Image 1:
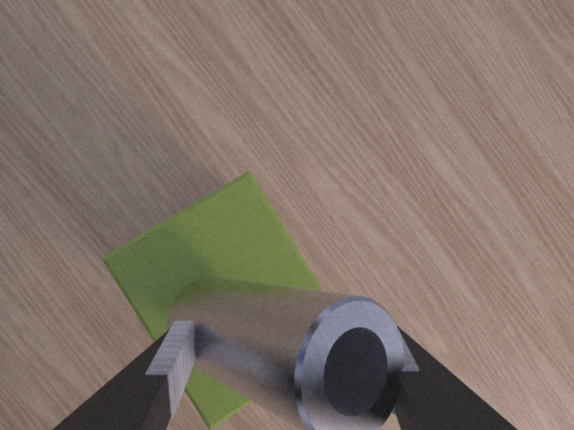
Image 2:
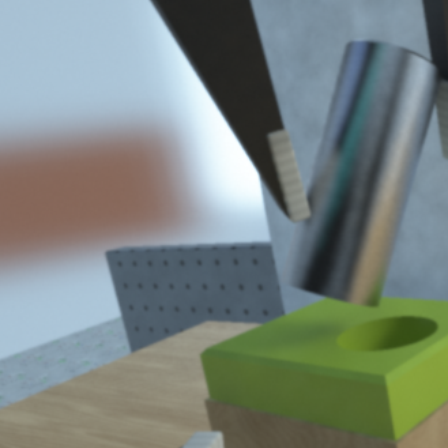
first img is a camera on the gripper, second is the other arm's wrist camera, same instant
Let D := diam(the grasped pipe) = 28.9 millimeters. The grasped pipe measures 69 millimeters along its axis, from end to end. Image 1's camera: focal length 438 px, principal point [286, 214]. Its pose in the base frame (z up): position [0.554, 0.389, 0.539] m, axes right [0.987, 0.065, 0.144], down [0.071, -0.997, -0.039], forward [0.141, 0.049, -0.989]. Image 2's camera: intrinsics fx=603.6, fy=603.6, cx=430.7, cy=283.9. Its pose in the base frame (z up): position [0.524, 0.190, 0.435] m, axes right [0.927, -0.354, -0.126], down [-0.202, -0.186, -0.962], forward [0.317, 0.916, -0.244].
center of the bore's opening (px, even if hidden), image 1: [245, 338]
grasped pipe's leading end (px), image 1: [209, 321]
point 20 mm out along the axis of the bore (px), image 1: [248, 354]
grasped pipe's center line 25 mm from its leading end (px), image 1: [247, 333]
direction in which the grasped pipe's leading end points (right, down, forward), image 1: [-0.56, 0.06, 0.82]
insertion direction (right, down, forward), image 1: [-0.14, 0.04, 0.99]
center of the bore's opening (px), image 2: [387, 332]
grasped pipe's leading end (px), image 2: [330, 293]
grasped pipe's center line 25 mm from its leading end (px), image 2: [353, 209]
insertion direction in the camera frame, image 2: [0.13, 0.96, 0.24]
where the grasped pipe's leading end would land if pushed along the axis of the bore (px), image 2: [338, 335]
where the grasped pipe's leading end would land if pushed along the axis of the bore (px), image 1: [210, 313]
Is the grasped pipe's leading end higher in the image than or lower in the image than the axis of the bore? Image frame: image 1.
higher
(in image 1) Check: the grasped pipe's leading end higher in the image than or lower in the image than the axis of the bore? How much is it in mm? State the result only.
higher, 9.1 mm
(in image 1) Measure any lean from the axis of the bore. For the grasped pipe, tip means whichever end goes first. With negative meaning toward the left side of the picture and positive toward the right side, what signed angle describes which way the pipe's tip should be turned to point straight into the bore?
+26°
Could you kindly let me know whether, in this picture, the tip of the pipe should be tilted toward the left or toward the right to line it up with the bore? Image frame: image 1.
The tip should be tilted toward the right.
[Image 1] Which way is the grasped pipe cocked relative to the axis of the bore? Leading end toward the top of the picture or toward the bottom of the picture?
down
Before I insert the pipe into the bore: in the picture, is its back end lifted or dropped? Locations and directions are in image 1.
Lifted
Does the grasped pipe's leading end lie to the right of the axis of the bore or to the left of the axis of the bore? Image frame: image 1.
left
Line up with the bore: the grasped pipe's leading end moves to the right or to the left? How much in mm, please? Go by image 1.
right, 12.3 mm
